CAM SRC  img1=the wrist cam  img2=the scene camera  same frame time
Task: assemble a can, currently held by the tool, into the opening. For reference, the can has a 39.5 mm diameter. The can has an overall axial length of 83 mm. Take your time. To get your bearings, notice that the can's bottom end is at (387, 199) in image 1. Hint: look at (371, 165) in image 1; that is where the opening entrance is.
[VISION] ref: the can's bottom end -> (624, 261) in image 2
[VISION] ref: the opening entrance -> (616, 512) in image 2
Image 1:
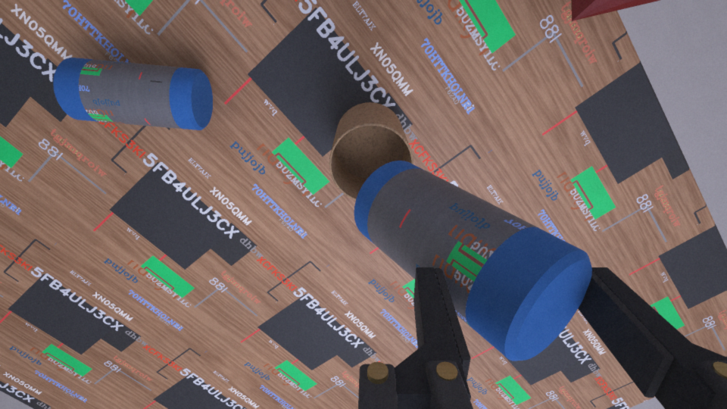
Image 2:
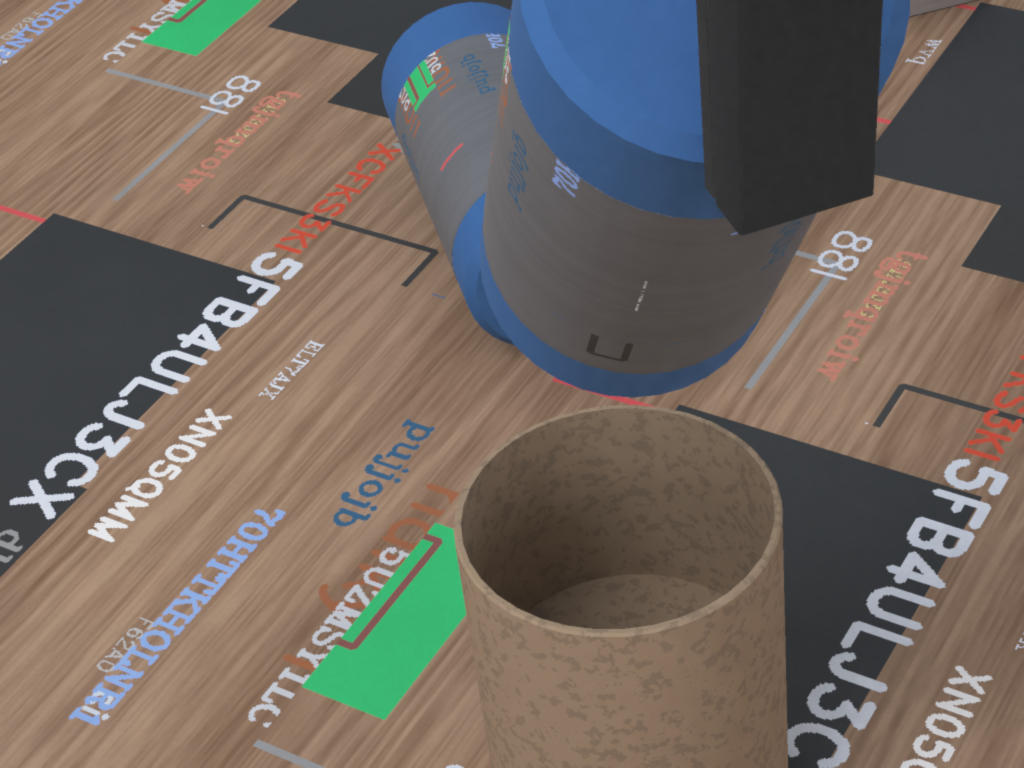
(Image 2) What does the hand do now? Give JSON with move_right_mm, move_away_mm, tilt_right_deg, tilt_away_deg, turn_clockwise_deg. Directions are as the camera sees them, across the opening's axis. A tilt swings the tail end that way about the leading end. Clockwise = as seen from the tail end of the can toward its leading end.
{"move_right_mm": -4.2, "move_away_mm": 5.6, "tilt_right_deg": -8, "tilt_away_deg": 33, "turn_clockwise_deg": 0}
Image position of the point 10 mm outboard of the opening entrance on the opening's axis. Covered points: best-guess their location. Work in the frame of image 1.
(371, 171)
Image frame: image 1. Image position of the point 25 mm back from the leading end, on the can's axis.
(423, 223)
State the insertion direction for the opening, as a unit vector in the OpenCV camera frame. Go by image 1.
[0.00, -0.44, 0.90]
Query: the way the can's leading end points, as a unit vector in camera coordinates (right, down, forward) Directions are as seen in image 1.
[-0.55, -0.41, 0.73]
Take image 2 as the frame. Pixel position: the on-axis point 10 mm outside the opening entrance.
(612, 465)
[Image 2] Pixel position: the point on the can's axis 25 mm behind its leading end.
(646, 192)
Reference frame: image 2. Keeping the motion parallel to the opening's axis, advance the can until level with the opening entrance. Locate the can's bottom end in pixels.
(646, 536)
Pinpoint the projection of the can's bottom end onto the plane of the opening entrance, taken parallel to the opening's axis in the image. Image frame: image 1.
(382, 162)
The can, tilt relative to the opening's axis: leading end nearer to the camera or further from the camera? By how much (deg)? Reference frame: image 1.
Nearer, 7°
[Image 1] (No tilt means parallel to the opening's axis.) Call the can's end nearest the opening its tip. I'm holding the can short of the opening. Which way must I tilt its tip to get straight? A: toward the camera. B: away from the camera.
B
